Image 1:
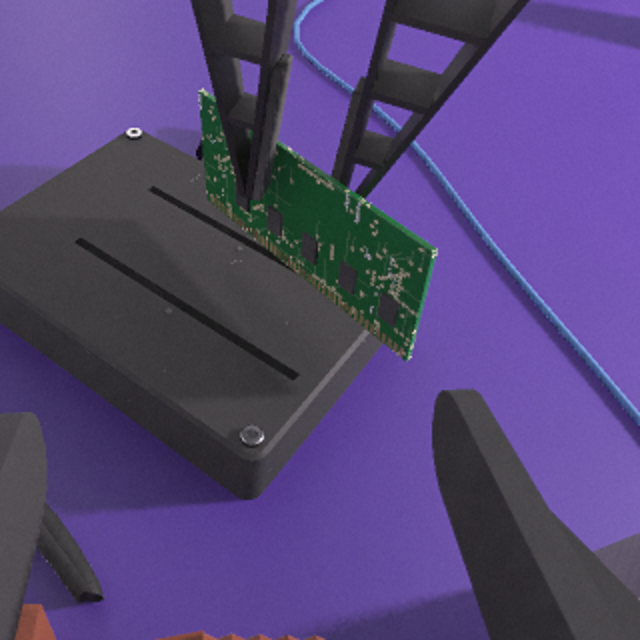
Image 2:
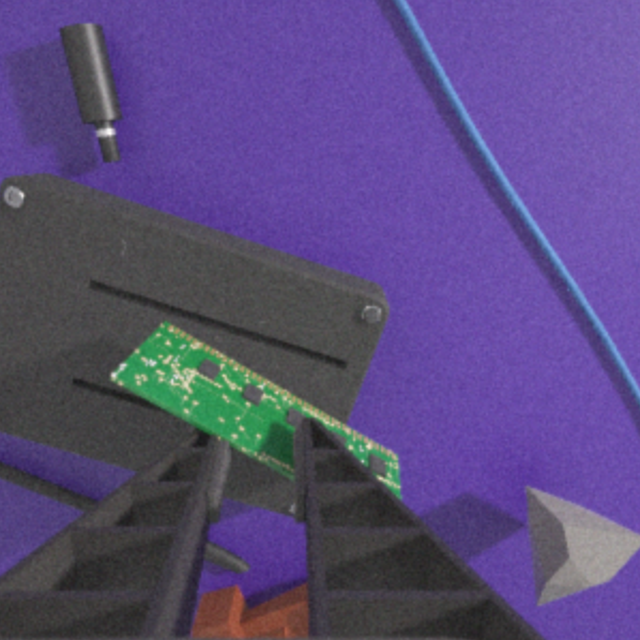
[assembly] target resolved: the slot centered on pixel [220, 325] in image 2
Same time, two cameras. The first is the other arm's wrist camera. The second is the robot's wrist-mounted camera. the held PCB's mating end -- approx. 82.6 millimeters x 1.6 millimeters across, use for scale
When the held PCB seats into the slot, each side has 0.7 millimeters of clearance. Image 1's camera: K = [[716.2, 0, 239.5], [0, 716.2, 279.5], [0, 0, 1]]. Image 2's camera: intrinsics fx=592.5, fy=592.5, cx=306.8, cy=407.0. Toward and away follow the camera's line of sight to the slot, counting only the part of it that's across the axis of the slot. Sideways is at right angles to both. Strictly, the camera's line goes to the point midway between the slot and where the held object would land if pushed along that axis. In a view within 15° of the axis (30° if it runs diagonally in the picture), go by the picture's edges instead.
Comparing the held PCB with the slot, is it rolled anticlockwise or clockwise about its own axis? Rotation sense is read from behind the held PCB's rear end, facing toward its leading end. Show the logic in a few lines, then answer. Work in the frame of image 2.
Across its leading end, its midline runs from (170, 326) to (391, 453)
Matched to the slot, that would run from (161, 351) to (404, 432)
So it's rolled about 13° clockwise
Final answer: clockwise

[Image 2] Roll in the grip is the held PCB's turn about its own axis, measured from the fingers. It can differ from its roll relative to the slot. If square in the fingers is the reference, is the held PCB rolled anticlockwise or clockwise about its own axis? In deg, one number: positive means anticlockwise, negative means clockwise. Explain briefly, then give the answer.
Across its leading end, its midline runs from (170, 326) to (391, 453)
Square in the fingers, that would run from (159, 384) to (413, 400)
So it's rolled about 29° clockwise
Final answer: -29

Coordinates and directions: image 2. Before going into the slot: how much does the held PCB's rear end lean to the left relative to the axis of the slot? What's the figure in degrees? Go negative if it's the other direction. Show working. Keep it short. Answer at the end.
Leading end at (284, 392)
30 mm back along its center line: (269, 440)
If it were straight, that would be at (275, 436)
The difference has a component of 4.6 px to the left
At about 3.81 px/mm, that's 4.6 / 3.81 = 1.2 mm
Its rear end leans asin(1.2 / 30) = 2° that way, so its leading end points to the right
Final answer: 2

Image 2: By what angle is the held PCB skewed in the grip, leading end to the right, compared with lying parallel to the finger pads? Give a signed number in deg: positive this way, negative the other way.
7

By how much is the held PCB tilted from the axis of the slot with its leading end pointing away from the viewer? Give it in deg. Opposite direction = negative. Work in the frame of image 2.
-4

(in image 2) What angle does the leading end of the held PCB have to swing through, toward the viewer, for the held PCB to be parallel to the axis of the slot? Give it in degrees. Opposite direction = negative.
-4

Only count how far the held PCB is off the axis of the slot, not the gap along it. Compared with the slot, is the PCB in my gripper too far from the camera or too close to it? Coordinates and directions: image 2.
It's too far from the camera.

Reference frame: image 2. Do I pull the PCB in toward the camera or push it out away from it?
Pull it in toward the camera, 8.7 mm.
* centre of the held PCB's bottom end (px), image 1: (298, 271)
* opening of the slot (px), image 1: (247, 242)
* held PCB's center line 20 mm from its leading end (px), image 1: (300, 220)
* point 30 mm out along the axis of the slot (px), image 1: (253, 167)
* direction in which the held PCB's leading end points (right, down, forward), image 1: [0.03, 0.67, 0.74]
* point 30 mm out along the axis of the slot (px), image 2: (201, 357)
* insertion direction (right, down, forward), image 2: [0.04, -0.40, 0.91]
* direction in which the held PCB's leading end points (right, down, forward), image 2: [0.10, -0.44, 0.89]
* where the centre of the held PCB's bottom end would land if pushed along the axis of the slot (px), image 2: (286, 378)
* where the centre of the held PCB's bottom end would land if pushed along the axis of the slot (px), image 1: (294, 298)

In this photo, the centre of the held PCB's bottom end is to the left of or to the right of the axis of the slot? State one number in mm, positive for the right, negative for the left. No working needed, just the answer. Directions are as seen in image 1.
16.1

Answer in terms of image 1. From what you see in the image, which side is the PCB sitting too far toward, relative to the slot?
The right
